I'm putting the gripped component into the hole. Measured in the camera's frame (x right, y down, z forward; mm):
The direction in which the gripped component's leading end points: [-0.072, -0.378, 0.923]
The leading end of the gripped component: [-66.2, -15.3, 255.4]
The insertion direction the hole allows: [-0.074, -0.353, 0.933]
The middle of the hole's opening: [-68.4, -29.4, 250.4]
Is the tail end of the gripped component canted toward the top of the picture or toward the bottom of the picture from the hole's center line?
Down
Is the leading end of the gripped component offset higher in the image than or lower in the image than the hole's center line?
Lower
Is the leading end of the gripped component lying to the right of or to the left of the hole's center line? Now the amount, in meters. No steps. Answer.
Right, 0.0022 m
